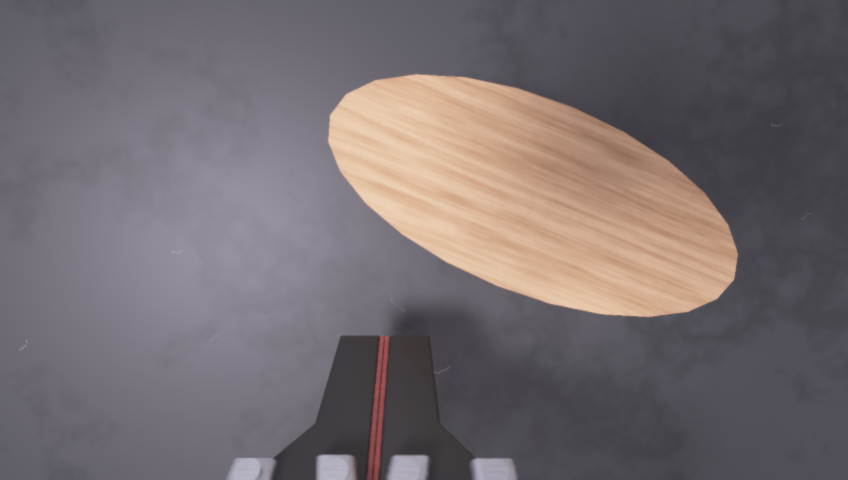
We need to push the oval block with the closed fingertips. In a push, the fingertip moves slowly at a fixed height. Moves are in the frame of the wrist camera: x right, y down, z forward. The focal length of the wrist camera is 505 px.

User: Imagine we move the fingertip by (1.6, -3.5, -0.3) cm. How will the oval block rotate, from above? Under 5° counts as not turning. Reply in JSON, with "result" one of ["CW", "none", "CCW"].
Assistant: {"result": "CW"}

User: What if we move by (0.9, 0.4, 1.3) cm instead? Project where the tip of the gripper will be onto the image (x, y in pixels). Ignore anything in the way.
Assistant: (426, 351)

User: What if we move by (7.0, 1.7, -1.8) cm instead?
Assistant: (745, 457)
